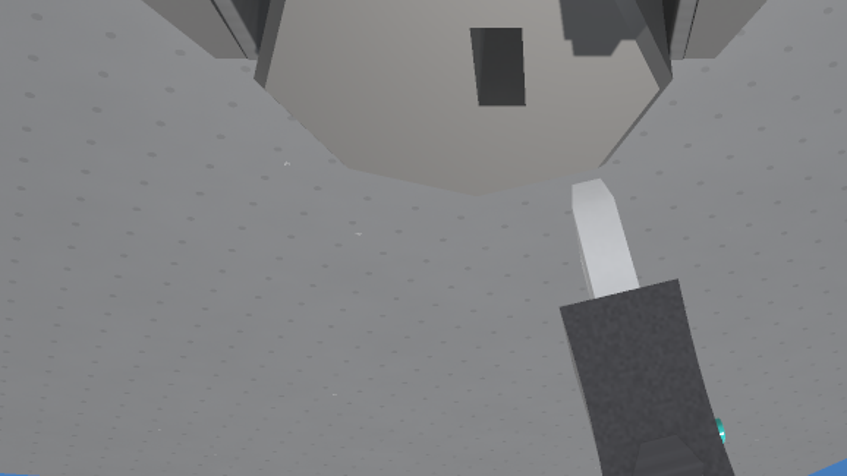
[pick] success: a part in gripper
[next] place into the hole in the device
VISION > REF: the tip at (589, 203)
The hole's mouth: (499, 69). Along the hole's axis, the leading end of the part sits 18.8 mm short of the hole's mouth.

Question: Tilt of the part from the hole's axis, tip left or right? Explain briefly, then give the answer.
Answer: Tip at (589, 203)
20 mm back along its center line: (635, 376)
If it were straight, that would be at (594, 379)
The difference has a component of 41.4 px right
At about 10.16 px/mm, that's 41.4 / 10.16 = 4.1 mm
Its tail end leans asin(4.1 / 20) = 12° that way, so its tip points left
So: left
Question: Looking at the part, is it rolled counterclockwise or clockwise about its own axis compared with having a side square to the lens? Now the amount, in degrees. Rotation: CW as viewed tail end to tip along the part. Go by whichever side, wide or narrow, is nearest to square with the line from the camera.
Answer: clockwise, 4°
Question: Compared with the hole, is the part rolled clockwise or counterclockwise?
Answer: counterclockwise
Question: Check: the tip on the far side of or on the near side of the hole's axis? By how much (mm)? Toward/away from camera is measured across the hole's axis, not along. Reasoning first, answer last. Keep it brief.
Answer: Tip at (589, 203), hole at (499, 69)
Gap along the axis ≈ 18.8 mm
Pushed straight in, it lands at (585, 77)
Its miss has a component of 7.0 px to the far side
Scale that way ≈ 5.08 px/mm
Offset = 7.0 / 5.08 = 1.4 mm
So: far side, 1.4 mm
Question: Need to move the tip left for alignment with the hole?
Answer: yes
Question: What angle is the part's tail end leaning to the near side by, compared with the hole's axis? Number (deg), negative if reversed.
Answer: -1
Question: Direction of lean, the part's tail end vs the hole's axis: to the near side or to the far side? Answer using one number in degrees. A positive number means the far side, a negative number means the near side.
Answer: 1
